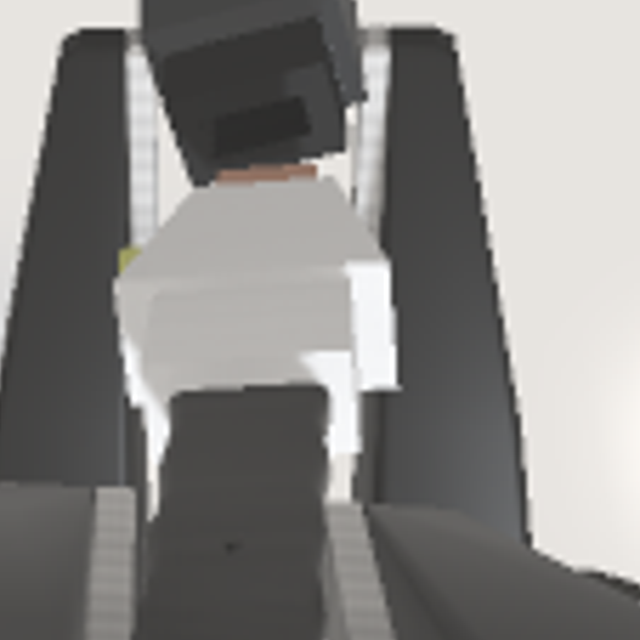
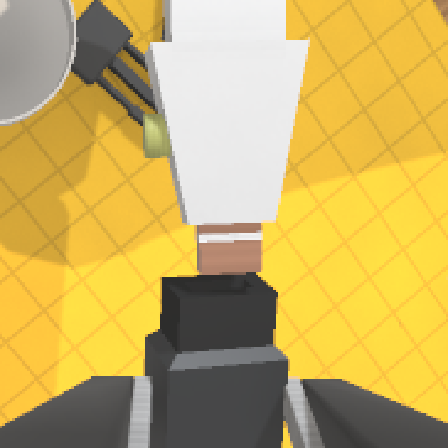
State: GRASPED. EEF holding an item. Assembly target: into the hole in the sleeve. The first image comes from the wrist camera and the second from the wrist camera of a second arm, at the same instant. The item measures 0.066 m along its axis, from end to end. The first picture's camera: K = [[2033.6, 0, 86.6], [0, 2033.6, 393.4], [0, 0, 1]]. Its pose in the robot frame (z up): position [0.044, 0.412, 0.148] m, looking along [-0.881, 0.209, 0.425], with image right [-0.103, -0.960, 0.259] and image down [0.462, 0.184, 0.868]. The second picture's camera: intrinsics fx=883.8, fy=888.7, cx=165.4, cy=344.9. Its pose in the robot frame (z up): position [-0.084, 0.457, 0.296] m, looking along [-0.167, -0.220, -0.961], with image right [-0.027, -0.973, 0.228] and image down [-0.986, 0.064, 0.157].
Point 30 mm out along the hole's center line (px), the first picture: [267, 400]
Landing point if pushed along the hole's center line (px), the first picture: [268, 164]
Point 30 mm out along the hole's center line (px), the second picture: [233, 10]
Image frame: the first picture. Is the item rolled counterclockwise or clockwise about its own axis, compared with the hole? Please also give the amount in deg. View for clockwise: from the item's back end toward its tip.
10° clockwise
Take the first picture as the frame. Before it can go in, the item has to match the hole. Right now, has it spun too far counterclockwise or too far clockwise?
clockwise
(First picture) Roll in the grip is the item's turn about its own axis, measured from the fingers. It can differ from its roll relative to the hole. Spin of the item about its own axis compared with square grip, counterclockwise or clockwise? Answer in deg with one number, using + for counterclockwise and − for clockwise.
10
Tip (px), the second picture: [229, 272]
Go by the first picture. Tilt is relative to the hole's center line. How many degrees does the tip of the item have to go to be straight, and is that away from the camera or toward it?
13°, toward the camera
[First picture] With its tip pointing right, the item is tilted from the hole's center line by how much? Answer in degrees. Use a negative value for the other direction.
3
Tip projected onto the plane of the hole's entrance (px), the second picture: [228, 293]
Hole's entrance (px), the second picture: [218, 284]
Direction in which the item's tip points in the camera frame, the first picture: [0.11, -0.47, 0.87]
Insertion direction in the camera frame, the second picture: [-0.03, 0.92, 0.39]
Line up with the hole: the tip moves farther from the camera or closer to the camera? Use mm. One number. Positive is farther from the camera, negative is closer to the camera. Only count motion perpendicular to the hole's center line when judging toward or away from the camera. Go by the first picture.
-3
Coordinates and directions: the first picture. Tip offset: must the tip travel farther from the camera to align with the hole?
No
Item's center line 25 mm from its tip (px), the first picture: [255, 340]
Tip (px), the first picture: [269, 184]
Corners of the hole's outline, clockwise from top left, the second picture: [184, 282], [243, 278], [253, 287], [192, 291]
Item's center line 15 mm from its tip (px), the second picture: [226, 135]
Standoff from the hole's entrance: 3 mm
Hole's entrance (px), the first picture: [256, 127]
